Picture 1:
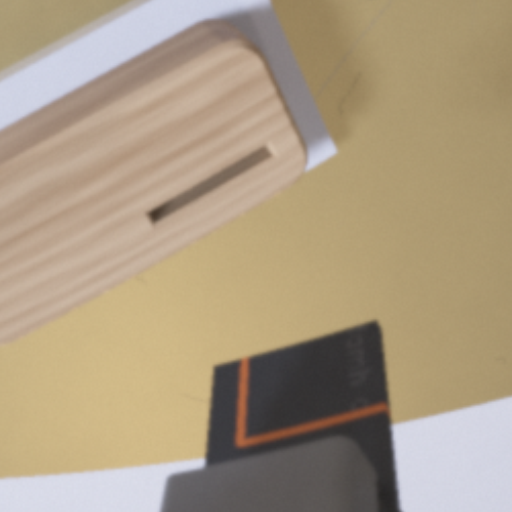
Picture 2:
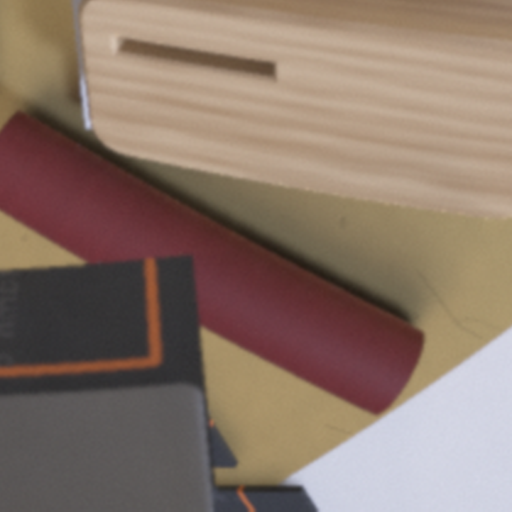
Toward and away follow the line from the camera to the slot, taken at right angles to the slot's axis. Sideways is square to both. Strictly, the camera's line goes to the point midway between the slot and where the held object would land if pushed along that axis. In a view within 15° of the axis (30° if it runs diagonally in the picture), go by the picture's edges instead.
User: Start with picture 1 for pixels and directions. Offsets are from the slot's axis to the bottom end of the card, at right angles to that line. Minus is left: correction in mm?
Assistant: 4 mm

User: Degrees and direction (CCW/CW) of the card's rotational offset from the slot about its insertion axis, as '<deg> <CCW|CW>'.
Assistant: 2 CCW

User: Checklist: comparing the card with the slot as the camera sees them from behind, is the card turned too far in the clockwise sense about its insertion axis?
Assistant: No

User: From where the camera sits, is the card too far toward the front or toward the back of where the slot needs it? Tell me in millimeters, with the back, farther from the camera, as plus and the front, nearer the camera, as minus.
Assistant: +1 mm

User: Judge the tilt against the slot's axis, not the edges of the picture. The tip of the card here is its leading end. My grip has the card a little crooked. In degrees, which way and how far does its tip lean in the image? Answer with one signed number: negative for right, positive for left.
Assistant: -24°

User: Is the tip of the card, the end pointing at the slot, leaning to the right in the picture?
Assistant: Yes
